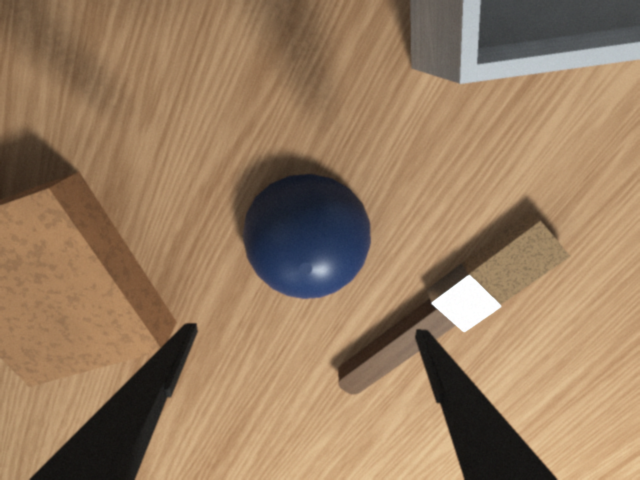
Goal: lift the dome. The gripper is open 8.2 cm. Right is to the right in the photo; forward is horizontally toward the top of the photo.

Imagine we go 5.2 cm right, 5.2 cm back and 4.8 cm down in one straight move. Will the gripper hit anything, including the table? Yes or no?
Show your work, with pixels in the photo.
Path of the gripper's tip: (307, 329) to (405, 343)
Height above the table: 7.8 cm to 3.0 cm
Nothing is in the way.
Answer: No
